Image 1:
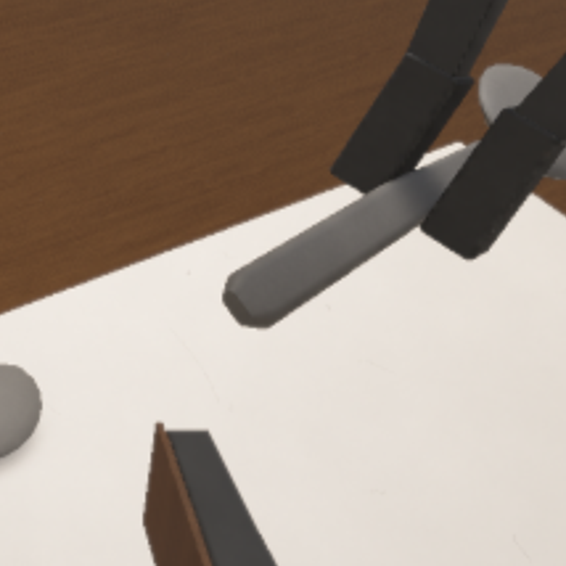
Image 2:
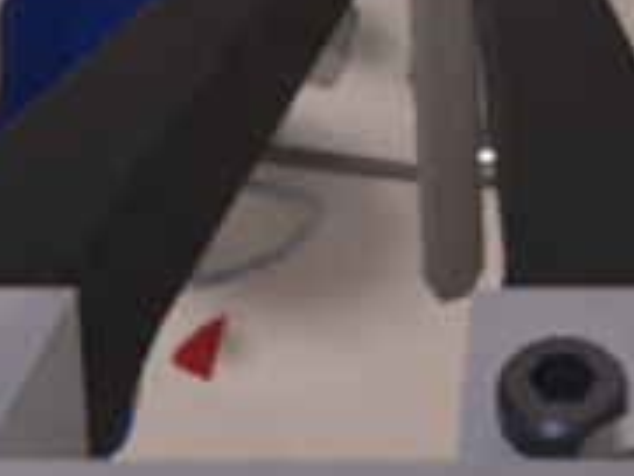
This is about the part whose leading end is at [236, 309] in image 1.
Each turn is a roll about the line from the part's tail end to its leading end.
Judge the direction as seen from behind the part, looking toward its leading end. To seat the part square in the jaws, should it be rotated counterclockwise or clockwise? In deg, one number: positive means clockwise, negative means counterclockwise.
21.0
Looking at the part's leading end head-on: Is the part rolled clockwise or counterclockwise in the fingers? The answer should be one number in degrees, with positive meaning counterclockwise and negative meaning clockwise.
-21.0
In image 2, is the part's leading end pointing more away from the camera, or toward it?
Away
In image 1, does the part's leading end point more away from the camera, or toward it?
Toward
